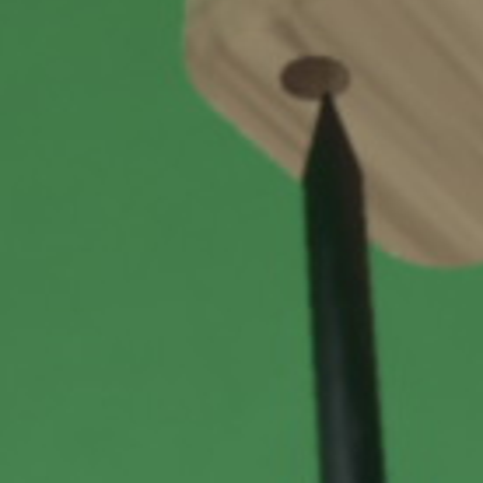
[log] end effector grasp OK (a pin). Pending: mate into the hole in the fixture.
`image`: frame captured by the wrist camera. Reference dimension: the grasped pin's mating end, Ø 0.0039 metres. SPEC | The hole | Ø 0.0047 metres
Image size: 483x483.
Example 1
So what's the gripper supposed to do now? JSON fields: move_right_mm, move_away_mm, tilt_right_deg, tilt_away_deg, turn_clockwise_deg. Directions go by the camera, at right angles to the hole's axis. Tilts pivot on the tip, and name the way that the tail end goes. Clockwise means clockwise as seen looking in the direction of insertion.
{"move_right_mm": -0.7, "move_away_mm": 0.2, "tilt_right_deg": -2, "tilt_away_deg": -9, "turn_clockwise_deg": 0}
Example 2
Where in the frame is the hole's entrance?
(315, 78)
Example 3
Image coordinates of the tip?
(326, 94)
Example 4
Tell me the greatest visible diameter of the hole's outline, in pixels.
72 px
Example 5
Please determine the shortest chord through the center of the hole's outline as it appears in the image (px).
46 px
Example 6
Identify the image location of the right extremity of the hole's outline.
(351, 78)
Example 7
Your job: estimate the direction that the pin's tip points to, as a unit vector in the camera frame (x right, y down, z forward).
[-0.07, -0.91, 0.41]
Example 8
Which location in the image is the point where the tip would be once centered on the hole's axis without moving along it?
(315, 95)
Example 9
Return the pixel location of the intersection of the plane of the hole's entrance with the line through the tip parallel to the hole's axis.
(326, 77)
